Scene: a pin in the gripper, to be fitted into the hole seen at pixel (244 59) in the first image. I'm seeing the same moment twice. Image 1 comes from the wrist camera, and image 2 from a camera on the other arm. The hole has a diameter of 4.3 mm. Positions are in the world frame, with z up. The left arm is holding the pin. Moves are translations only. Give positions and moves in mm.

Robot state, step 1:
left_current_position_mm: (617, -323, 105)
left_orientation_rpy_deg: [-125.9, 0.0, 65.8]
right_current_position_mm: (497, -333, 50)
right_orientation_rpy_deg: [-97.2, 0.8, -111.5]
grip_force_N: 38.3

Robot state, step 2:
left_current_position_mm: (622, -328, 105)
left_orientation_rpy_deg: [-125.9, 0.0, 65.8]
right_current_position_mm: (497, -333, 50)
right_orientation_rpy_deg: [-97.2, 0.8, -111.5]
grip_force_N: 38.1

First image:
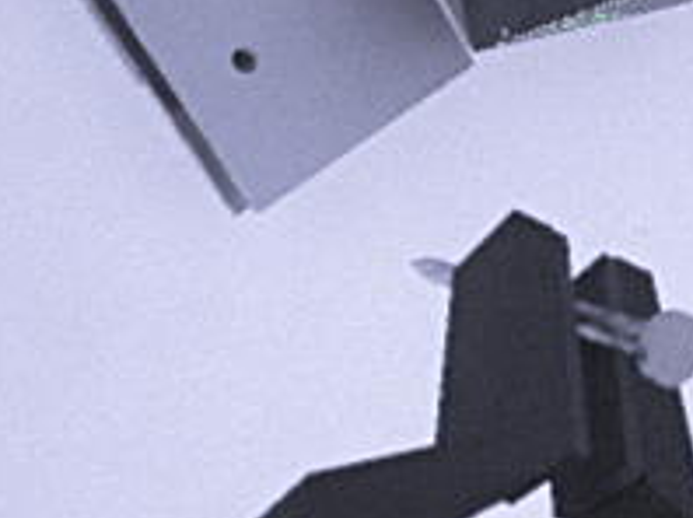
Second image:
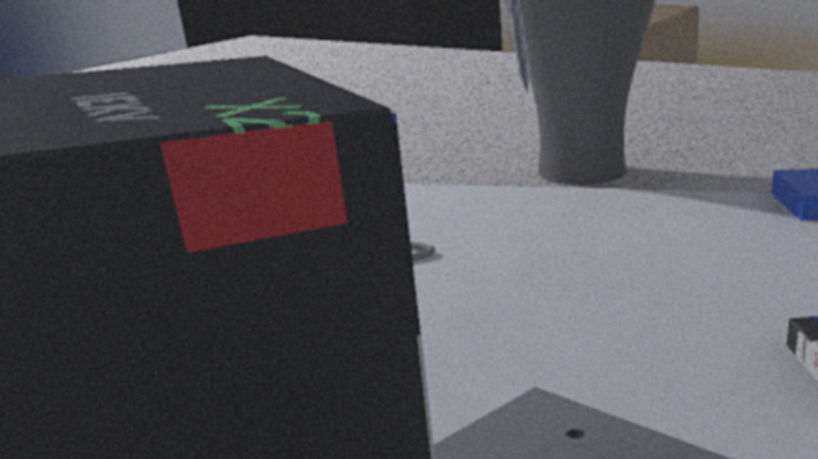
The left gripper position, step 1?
(617, -323, 105)
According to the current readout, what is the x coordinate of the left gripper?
622 mm
